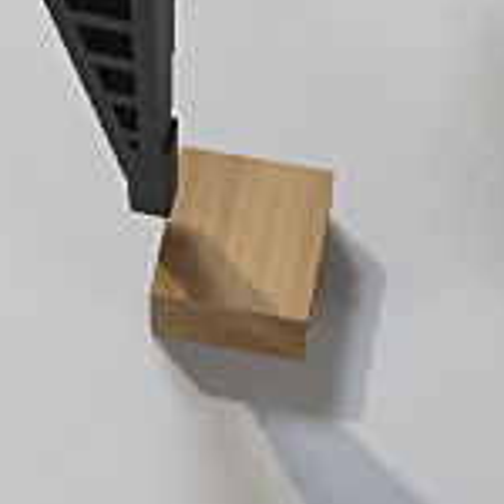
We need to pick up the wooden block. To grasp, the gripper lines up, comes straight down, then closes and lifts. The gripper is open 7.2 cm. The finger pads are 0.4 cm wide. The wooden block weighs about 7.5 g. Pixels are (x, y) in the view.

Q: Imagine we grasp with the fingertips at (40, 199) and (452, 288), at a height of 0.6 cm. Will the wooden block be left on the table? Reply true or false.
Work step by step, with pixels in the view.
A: Way in: clear.
The fingers overlap it by 1.1 cm from their tips.
Width at the pads: 2.6 cm
Once gripped, the pads press on it head-on.
Weight: about 7.5 g
Center of mass: (242, 253), 0.3 cm horizontally from the middle of where it's gripped
The pads can hold that.
Answer: false
